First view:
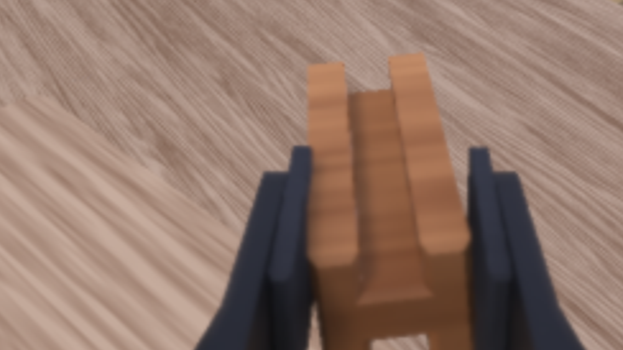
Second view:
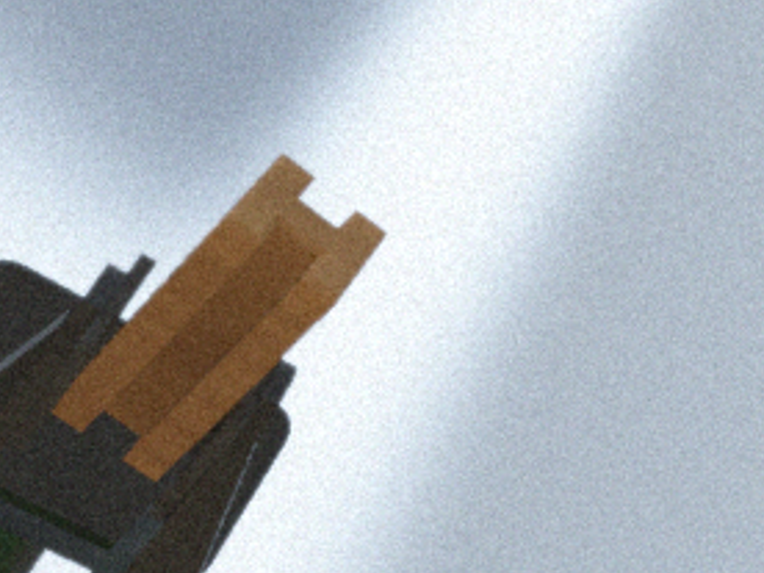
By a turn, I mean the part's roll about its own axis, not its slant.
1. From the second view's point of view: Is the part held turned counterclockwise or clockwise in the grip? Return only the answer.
Clockwise

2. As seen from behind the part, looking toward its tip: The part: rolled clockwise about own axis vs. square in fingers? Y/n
No

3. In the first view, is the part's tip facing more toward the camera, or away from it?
Away
